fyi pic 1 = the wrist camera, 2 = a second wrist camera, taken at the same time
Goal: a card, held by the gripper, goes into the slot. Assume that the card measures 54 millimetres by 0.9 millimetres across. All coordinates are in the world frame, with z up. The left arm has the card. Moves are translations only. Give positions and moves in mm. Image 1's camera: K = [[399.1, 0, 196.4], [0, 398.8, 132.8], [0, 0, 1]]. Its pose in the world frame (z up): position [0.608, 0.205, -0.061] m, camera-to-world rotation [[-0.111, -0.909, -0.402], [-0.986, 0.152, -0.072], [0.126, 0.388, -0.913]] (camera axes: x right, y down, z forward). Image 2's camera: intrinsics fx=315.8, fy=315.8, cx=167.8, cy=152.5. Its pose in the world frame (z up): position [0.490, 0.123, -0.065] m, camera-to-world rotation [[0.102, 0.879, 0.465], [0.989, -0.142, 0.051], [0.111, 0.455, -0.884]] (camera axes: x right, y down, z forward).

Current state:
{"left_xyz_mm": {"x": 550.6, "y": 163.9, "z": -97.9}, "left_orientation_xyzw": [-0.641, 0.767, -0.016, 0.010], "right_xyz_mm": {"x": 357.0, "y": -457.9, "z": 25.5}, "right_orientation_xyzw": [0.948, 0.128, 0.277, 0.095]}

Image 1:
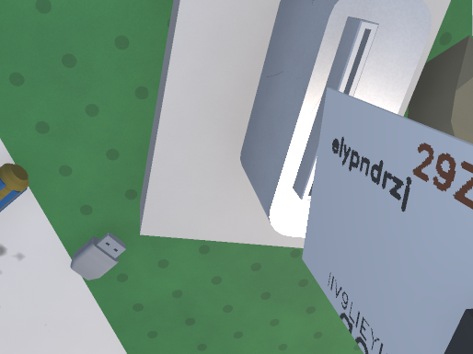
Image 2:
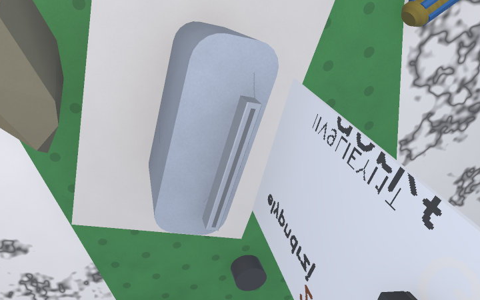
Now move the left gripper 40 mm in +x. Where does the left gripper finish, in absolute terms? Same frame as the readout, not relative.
{"x": 590.6, "y": 163.9, "z": -97.9}
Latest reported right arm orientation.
[0.948, 0.128, 0.277, 0.095]
